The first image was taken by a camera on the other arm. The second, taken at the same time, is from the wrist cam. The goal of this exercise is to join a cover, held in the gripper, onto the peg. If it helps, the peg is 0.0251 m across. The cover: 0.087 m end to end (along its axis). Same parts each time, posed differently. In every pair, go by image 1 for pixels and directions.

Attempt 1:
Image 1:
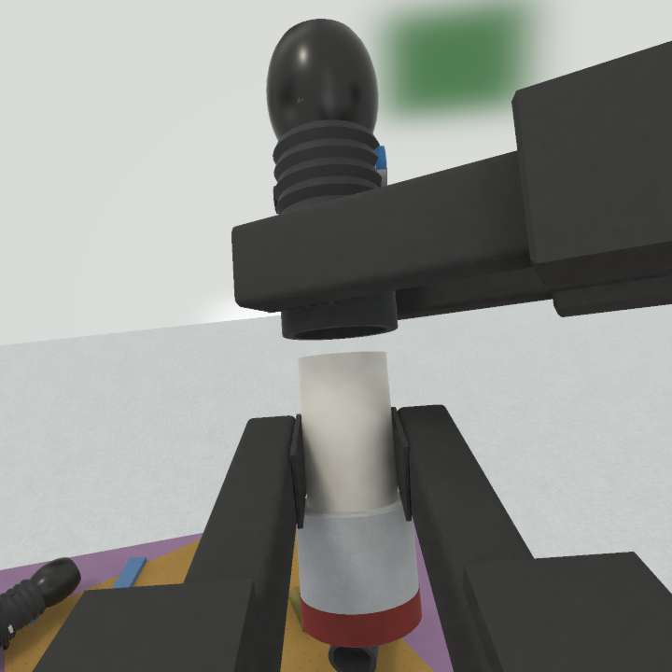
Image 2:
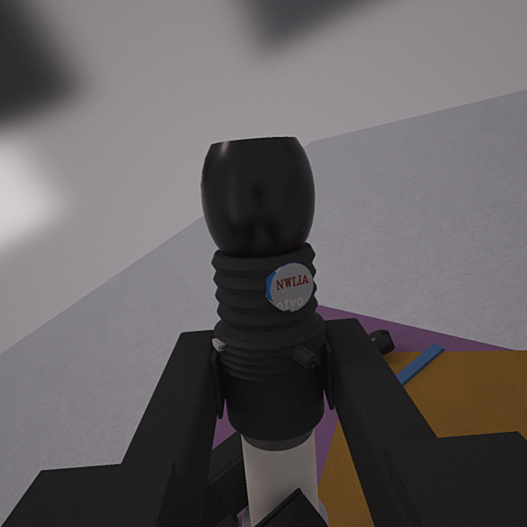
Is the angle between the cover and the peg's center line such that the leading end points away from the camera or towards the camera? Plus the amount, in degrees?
0 deg

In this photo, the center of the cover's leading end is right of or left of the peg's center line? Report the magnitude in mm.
0.0 mm
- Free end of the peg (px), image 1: [341, 355]
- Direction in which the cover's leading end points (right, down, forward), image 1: [0.07, 0.99, -0.11]

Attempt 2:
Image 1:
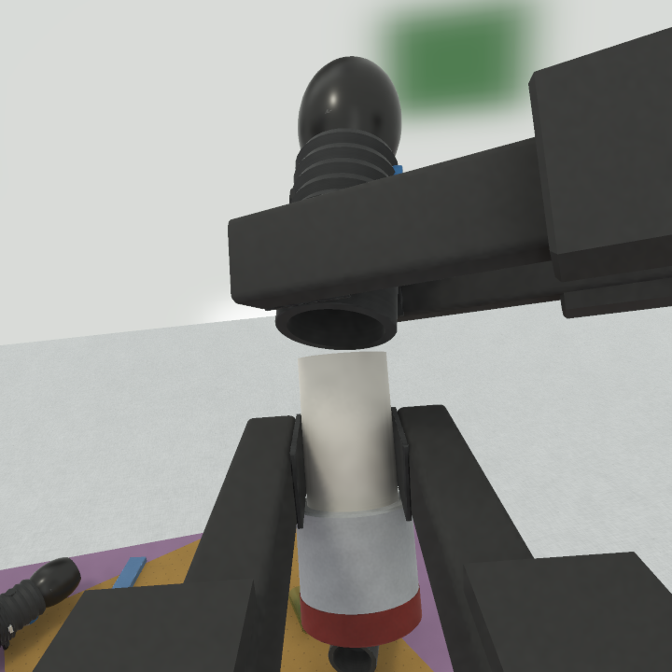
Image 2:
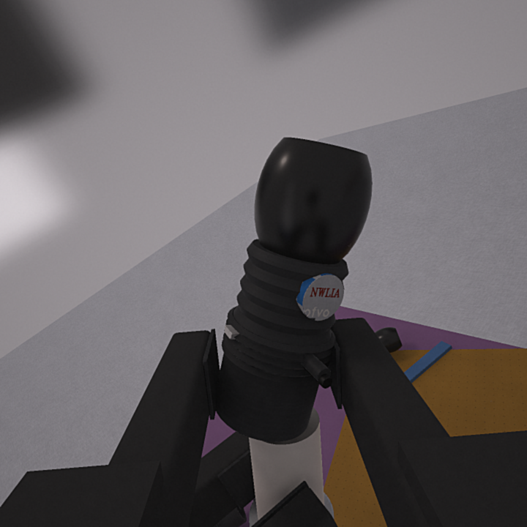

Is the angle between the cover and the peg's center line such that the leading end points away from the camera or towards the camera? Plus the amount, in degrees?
Towards, 15 deg

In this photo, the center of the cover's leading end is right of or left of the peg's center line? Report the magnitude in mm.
Left, 1.1 mm
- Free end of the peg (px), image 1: [341, 355]
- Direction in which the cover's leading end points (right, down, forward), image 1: [-0.06, 0.93, -0.36]

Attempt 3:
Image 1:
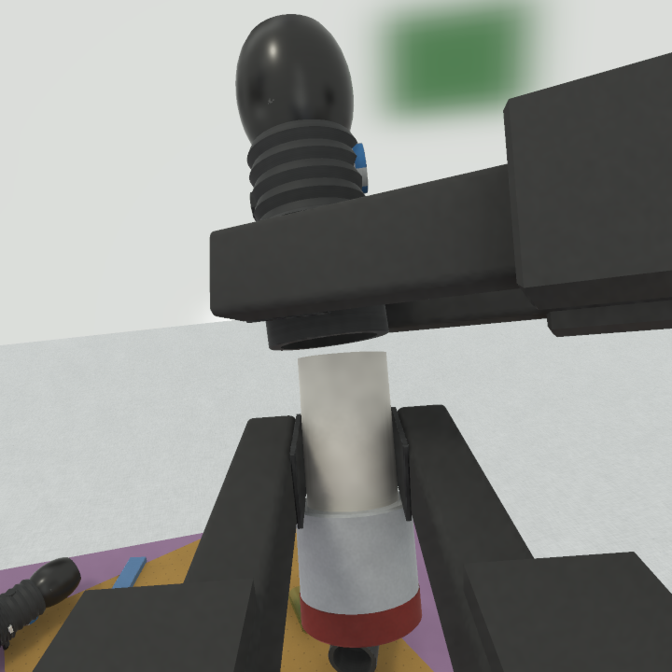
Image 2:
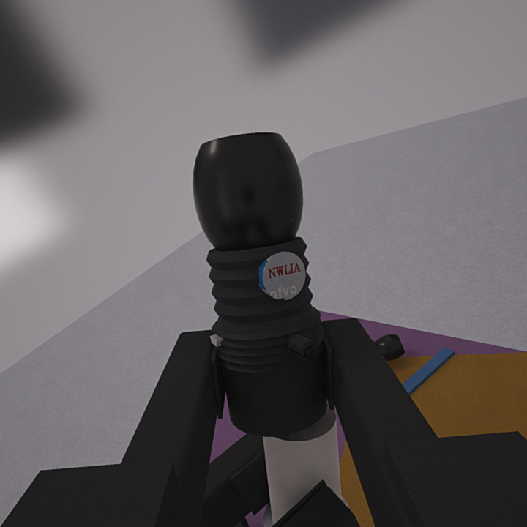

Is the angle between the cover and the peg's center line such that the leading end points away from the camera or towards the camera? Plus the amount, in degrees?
0 deg

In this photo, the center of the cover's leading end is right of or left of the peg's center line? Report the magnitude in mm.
Left, 3.2 mm
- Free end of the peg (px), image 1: [341, 355]
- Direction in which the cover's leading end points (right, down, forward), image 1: [0.14, 0.98, -0.10]

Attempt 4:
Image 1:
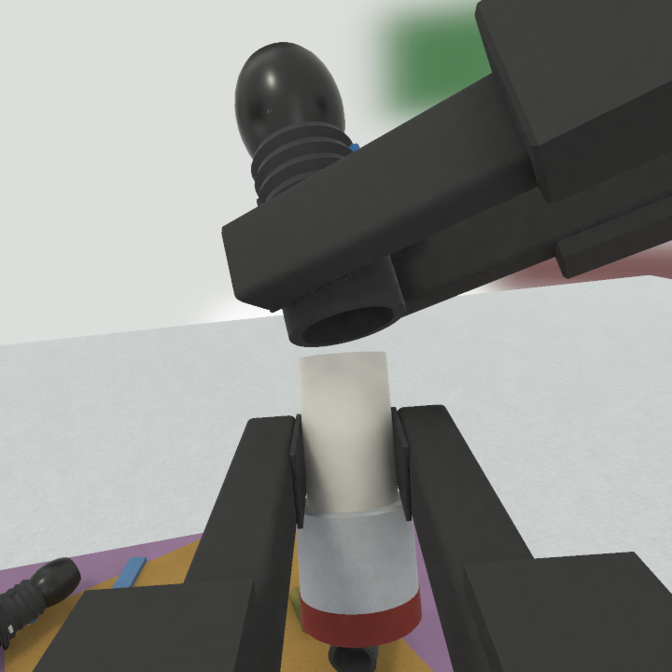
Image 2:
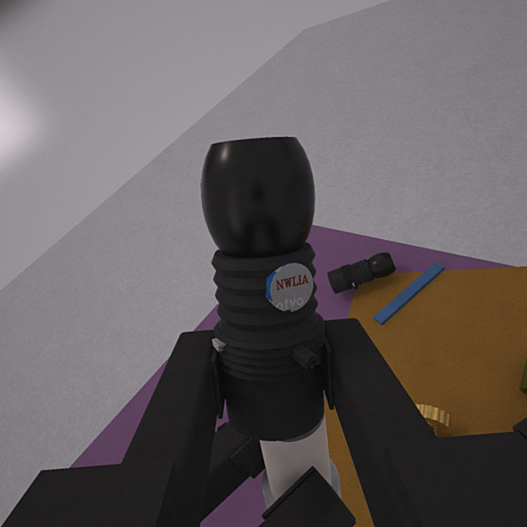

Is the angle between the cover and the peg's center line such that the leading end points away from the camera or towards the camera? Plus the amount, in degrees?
Towards, 10 deg

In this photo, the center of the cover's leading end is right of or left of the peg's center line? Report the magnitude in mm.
Right, 2.3 mm
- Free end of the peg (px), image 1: [341, 355]
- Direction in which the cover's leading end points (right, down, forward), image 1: [0.25, 0.93, -0.27]

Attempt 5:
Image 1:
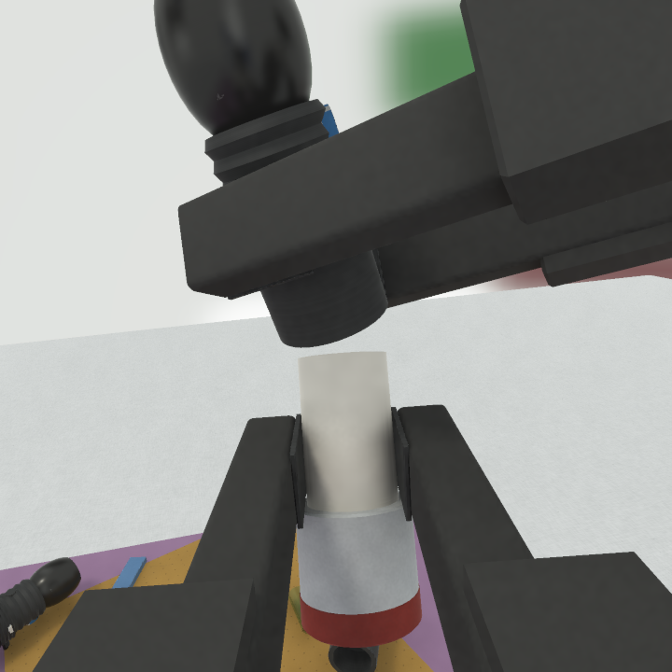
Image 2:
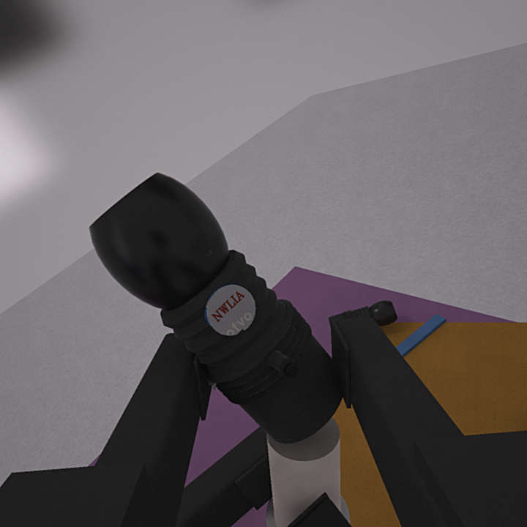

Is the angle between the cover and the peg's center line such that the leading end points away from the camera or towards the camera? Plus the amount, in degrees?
Away, 30 deg

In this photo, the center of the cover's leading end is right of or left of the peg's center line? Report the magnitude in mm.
Left, 1.6 mm
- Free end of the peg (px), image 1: [341, 355]
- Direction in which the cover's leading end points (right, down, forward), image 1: [0.32, 0.87, 0.39]

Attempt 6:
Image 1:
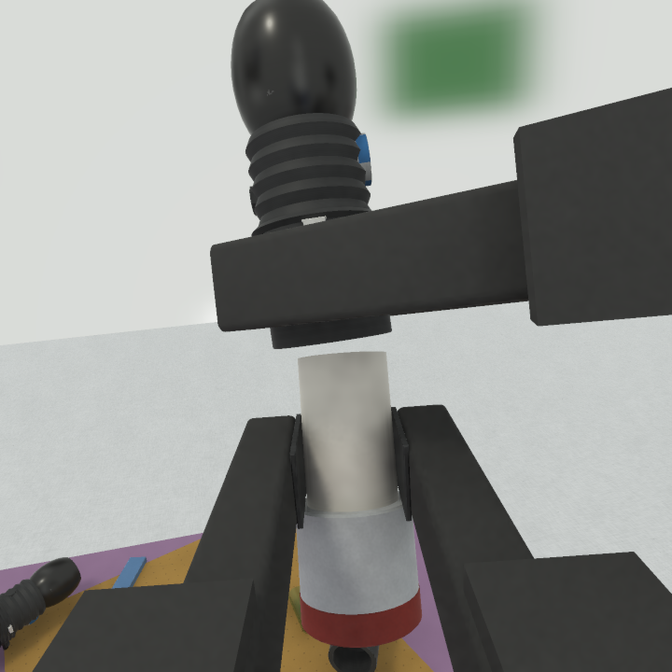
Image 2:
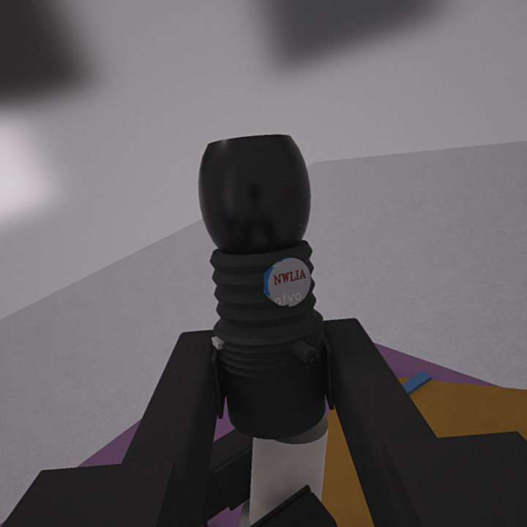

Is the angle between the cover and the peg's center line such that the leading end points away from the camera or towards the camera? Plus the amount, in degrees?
Away, 8 deg

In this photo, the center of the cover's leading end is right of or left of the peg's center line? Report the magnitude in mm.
Left, 2.2 mm
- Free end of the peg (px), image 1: [341, 355]
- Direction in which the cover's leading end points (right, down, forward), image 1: [0.15, 0.99, 0.02]
